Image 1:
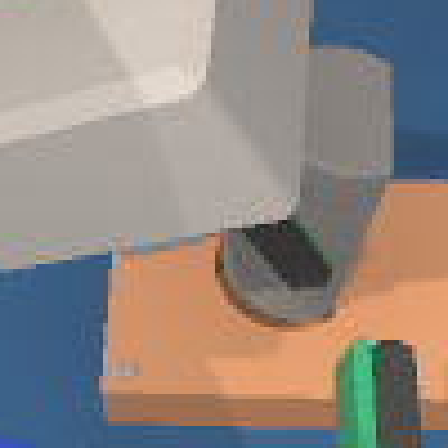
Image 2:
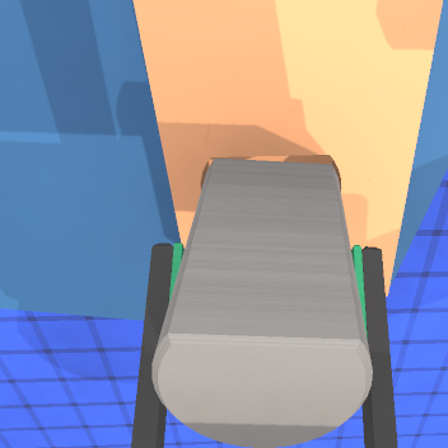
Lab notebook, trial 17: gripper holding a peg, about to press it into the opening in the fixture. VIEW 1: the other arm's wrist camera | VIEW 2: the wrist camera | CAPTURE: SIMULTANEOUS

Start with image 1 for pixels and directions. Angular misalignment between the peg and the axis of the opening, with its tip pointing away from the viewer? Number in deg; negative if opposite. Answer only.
-3
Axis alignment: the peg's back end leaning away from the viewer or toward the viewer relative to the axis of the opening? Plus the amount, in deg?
3° away
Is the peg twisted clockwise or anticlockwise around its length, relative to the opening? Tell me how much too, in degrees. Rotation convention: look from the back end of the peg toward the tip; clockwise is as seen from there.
4° clockwise
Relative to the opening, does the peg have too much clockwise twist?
Yes.
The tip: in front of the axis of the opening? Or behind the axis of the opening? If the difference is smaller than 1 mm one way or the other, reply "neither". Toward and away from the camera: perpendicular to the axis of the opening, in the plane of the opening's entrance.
neither
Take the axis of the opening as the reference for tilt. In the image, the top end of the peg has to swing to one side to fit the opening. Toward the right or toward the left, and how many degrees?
Toward the left, 8°
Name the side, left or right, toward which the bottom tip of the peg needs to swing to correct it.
right
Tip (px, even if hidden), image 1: (290,260)
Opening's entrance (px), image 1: (288,263)
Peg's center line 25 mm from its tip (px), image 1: (311,203)
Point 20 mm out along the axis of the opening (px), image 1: (293,220)
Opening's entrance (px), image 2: (271,190)
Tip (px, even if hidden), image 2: (272,193)
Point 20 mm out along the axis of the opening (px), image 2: (272,243)
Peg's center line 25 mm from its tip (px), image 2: (269,251)
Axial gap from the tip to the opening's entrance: 1.9 mm
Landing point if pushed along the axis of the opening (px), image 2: (272,189)
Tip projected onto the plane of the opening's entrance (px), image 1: (290,264)
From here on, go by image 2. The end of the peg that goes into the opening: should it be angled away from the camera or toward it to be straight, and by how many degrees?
Toward the camera, 8°
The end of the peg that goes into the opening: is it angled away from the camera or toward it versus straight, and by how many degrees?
Away from the camera, 8°
